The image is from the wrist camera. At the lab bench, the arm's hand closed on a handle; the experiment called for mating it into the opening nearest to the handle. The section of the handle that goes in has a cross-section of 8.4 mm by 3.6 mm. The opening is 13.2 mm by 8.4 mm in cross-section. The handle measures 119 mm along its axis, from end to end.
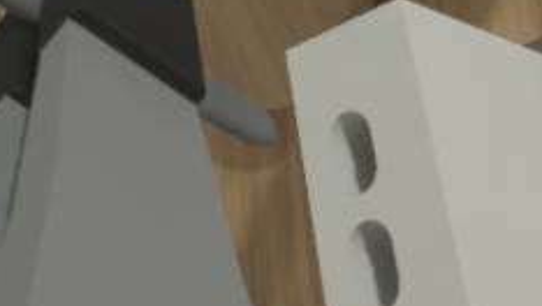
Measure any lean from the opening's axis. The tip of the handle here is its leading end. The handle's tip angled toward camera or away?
toward

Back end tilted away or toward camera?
away

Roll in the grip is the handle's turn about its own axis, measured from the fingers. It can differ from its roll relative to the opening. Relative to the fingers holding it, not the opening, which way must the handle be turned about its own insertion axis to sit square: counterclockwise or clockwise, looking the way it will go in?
Counterclockwise

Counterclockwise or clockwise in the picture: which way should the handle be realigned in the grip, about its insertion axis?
counterclockwise

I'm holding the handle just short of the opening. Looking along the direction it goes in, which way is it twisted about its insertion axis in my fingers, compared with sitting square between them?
Clockwise

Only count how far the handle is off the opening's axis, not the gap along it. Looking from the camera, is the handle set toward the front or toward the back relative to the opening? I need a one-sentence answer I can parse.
It is set toward the back.

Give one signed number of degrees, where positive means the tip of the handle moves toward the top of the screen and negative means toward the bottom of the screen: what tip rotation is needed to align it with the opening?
11

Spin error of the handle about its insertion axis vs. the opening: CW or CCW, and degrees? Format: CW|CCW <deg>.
CCW 16

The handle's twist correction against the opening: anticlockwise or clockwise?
The twist correction is clockwise.

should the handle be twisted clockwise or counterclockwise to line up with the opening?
clockwise
